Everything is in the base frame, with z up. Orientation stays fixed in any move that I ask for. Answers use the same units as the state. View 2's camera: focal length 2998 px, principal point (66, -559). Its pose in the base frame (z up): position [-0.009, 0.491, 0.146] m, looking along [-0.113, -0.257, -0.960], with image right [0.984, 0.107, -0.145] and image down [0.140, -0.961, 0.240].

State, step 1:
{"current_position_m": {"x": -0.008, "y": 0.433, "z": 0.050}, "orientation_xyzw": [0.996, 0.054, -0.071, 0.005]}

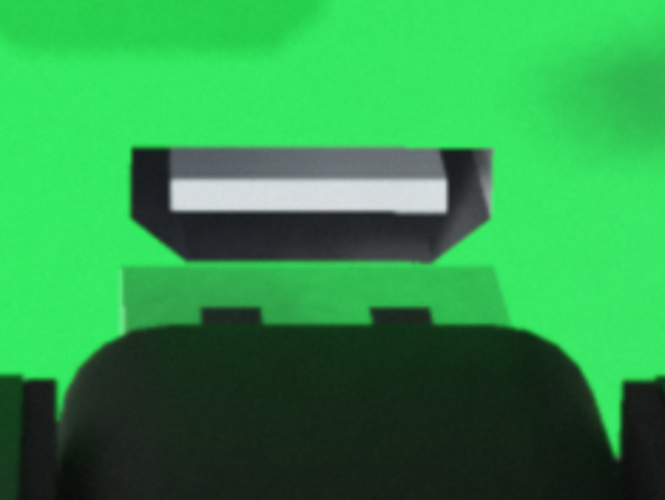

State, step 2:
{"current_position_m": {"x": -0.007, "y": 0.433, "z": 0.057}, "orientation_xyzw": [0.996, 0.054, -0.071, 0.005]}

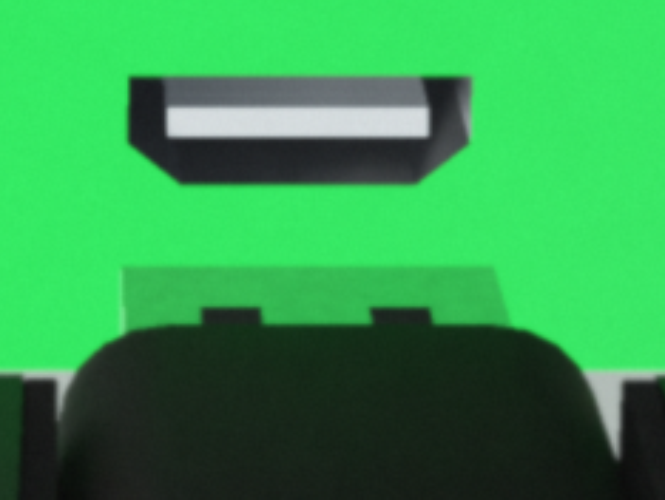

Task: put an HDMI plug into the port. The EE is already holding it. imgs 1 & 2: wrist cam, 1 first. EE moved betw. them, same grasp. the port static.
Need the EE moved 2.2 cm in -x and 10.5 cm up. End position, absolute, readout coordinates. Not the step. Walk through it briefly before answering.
Now at {"x": -0.007, "y": 0.433, "z": 0.057}
Move by {"x": -0.022, "y": 0.000, "z": 0.105}
x: -0.007 - 0.022 = -0.029
y: 0.433 + 0.000 = 0.433
z: 0.057 + 0.105 = 0.162
=> {"x": -0.029, "y": 0.433, "z": 0.162}

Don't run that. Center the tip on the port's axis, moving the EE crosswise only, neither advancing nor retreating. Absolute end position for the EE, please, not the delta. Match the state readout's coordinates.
{"x": -0.006, "y": 0.433, "z": 0.057}
